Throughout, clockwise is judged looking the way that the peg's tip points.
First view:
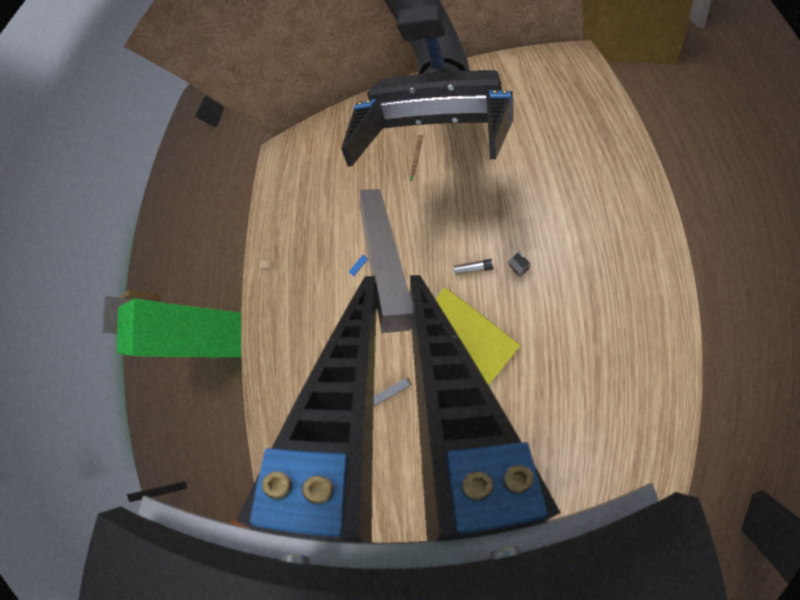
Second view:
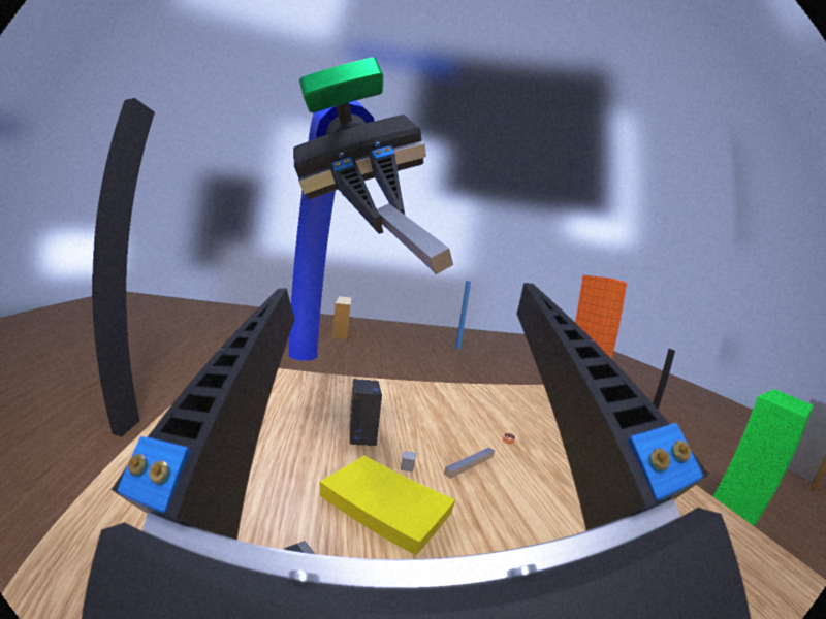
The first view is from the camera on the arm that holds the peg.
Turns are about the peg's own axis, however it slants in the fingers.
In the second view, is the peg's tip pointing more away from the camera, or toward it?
Toward
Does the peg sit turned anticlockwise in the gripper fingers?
No
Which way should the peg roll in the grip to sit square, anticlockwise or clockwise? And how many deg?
6 degrees anticlockwise
